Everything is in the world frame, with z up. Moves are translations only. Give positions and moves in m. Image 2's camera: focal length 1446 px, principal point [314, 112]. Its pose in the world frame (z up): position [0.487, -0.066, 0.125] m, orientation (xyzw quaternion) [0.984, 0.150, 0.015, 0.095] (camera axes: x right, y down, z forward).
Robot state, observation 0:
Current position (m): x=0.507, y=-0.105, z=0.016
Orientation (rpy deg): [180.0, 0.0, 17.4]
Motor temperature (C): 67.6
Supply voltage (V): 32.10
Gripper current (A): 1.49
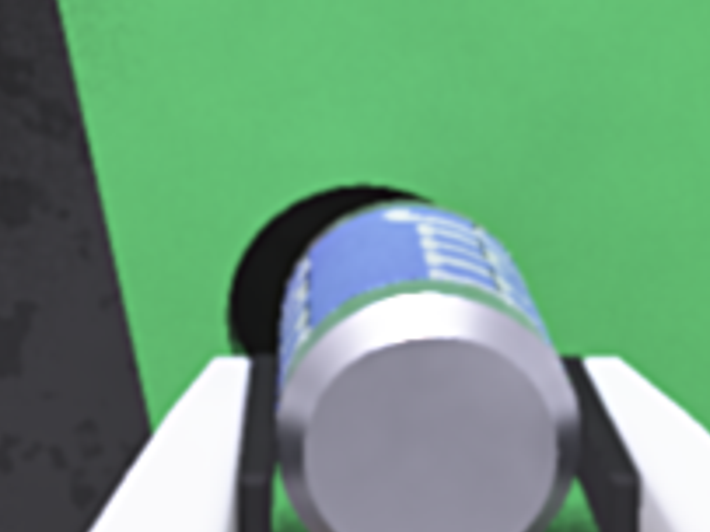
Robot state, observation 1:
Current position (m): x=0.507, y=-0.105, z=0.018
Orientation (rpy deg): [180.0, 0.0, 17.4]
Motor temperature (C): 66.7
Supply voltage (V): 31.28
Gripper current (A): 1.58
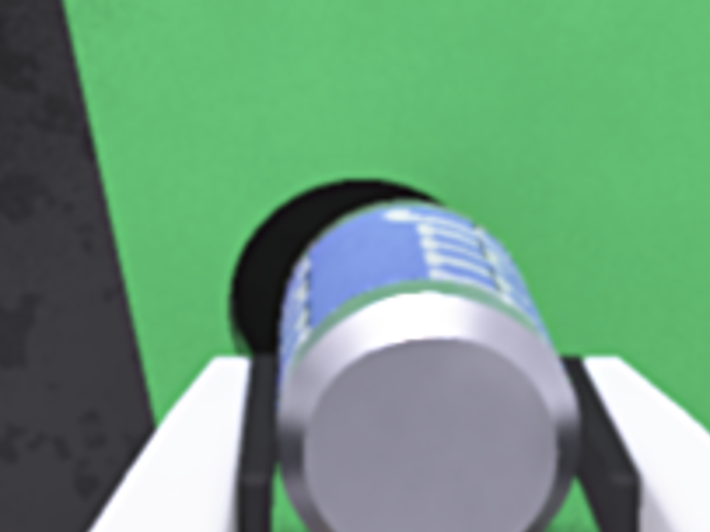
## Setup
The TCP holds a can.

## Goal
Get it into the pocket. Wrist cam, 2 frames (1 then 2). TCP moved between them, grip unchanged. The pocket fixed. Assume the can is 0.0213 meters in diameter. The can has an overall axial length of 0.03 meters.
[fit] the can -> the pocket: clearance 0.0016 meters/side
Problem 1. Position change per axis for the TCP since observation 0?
x=0.000, y=0.000, z=0.002
